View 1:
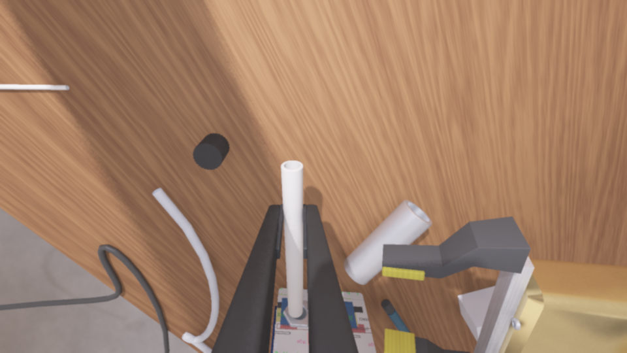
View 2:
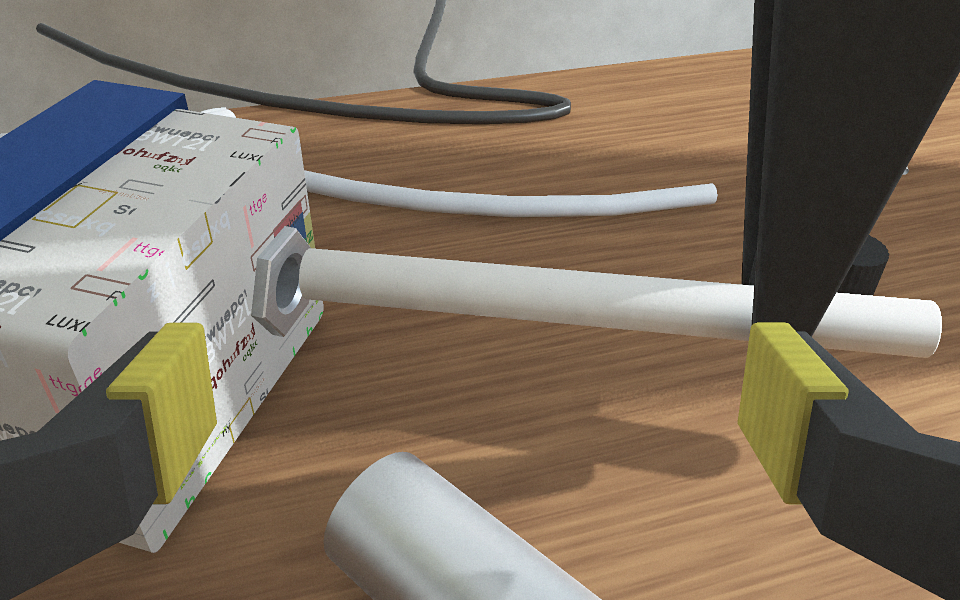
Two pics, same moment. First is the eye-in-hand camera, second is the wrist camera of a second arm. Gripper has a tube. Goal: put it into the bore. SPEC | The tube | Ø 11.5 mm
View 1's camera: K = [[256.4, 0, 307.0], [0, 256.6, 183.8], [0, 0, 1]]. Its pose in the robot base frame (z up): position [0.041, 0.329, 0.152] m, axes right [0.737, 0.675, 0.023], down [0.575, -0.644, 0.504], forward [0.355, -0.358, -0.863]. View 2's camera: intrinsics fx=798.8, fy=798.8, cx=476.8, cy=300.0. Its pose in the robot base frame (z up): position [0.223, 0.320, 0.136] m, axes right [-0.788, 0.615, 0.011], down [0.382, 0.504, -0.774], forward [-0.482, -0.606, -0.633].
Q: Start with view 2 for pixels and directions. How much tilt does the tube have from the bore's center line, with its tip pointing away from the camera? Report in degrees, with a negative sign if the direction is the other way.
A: -3
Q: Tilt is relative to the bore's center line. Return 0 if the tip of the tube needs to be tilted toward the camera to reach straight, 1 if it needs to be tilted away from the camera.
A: 1
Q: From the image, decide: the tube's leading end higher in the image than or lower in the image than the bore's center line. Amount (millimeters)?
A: 2.9 mm higher
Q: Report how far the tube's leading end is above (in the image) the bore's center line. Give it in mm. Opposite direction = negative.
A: 2.9
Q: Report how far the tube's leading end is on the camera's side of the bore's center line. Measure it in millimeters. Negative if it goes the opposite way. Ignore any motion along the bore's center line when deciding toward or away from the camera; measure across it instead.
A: -1.7
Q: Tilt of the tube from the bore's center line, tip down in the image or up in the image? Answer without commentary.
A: Down
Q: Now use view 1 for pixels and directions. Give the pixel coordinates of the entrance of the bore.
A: x=299, y=311
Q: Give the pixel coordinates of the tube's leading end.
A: x=295, y=310
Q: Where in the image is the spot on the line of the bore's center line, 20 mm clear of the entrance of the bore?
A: x=302, y=295
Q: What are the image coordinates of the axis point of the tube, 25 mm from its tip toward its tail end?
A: x=295, y=291
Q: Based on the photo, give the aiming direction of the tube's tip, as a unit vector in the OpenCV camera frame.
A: [-0.01, 0.84, 0.54]
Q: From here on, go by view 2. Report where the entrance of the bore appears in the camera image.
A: x=291, y=283
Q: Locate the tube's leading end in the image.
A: x=308, y=273
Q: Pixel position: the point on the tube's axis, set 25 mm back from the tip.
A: x=417, y=283
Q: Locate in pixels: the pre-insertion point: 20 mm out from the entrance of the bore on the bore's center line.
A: x=374, y=300
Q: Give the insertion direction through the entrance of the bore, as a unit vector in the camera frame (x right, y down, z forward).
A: [-0.96, -0.19, 0.21]
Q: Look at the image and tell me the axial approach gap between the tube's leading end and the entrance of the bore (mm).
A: 2.9
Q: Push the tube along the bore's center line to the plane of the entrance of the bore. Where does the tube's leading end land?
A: x=297, y=271
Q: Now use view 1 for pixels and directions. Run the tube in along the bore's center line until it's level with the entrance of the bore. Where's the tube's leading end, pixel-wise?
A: x=295, y=312
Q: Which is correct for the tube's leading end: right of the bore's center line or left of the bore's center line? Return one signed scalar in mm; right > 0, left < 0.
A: -3.1
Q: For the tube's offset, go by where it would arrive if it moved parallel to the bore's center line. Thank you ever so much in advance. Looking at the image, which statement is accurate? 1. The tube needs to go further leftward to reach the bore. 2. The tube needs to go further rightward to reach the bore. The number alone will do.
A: 2
